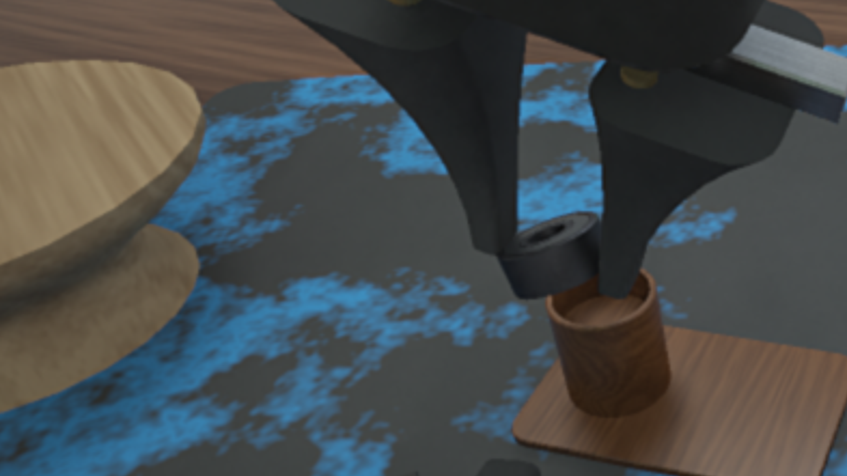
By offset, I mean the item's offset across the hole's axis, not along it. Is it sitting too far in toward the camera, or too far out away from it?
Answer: Too far in toward the camera
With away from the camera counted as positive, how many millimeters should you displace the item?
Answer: 11.2 mm
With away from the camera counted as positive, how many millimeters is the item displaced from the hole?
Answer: -11.2 mm
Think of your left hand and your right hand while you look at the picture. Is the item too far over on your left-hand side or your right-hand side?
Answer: It's too far over on the left-hand side.
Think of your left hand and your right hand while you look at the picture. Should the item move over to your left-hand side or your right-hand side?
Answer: It should move over to the right-hand side.
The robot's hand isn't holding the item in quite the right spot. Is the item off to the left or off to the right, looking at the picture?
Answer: It's off to the left.
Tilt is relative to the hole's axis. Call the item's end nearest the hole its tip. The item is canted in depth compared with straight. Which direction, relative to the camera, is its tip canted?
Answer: Toward the camera
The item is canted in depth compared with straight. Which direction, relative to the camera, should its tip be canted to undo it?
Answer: Away from the camera
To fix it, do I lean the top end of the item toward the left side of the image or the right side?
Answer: Right side
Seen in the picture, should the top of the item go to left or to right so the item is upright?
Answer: right
